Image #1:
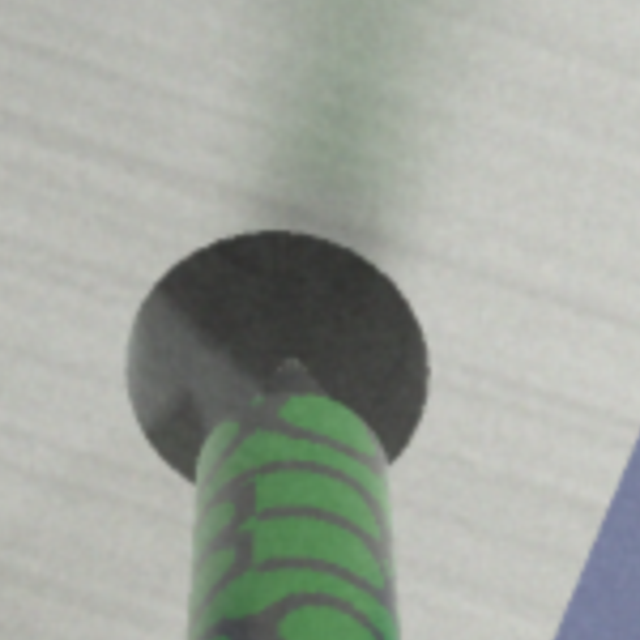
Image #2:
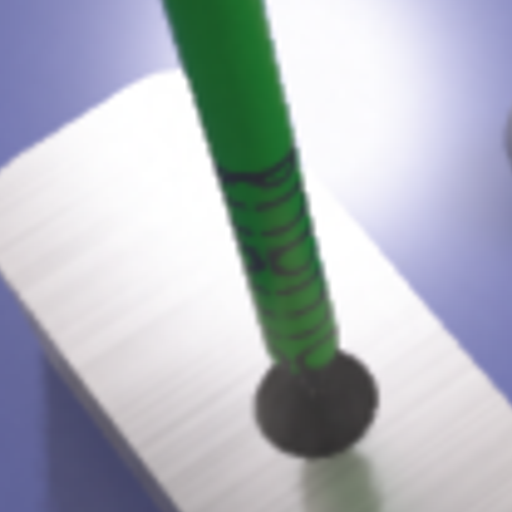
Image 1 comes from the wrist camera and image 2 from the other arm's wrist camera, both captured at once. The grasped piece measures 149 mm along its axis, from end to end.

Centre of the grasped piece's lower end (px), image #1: [291, 366]
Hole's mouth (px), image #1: [277, 372]
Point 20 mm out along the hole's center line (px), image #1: [258, 535]
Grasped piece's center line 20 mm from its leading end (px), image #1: [292, 520]
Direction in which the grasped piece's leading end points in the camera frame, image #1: [0.02, -0.28, 0.96]
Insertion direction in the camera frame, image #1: [0.06, -0.30, 0.95]
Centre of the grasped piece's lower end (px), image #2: [316, 394]
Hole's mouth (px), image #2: [316, 401]
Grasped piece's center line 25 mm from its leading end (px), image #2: [292, 300]
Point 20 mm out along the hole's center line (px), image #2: [295, 334]
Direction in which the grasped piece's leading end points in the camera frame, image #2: [0.02, 0.51, 0.86]
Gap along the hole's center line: 0.2 mm
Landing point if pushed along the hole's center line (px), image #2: [317, 395]
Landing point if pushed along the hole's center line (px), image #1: [291, 365]
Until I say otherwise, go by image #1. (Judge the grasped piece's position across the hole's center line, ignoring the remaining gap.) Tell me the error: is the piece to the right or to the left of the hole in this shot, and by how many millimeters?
To the right, 0.8 millimeters
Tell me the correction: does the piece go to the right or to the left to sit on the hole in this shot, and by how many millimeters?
To the left, 0.8 millimeters
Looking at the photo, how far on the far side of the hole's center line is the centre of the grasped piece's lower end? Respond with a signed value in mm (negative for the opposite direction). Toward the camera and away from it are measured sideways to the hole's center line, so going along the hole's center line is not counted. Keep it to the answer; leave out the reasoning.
-0.5
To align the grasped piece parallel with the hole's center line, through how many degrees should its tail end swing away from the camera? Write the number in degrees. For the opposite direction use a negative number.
2
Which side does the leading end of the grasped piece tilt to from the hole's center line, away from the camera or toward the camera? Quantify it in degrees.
2° away
